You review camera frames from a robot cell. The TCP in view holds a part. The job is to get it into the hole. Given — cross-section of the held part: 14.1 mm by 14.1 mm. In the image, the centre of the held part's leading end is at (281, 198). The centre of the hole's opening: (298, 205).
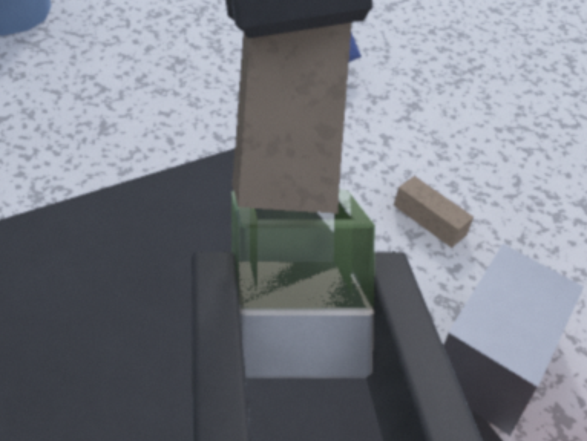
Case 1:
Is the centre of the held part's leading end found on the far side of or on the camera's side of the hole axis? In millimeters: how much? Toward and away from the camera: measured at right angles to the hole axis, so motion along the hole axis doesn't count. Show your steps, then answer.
Tip at (281, 198), hole at (298, 205)
Gap along the axis ≈ 3.1 mm
Pushed straight in, it lands at (281, 219)
Its miss has a component of 14.5 px towards the camera
Scale that way ≈ 1.9 px/mm
Offset = 14.5 / 1.9 = 7.6 mm
Answer: Camera's side, 7.6 mm

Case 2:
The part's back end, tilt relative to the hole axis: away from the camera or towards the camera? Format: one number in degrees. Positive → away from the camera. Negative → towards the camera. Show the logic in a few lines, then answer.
If it were straight, the part would be seen about 74° from end-on
It's seen about 77° from end-on
Its back end leans 77 - 74 = 3° away from the camera, so its tip points towards the camera
Answer: 3

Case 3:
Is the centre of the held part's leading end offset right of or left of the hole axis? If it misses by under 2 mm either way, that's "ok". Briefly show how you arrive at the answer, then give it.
Tip at (281, 198), hole at (298, 205)
Gap along the axis ≈ 3.1 mm
Pushed straight in, it lands at (281, 219)
Its miss has a component of 16.8 px left
Scale that way ≈ 6.46 px/mm
Offset = 16.8 / 6.46 = 2.6 mm
Answer: Left

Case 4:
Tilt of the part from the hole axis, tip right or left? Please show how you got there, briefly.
Tip at (281, 198)
20 mm back along its center line: (291, 66)
If it were straight, that would be at (283, 67)
The difference has a component of 8.0 px right
At about 6.74 px/mm, that's 8.0 / 6.74 = 1.2 mm
Its back end leans asin(1.2 / 20) = 3° that way, so its tip points left
Answer: Left
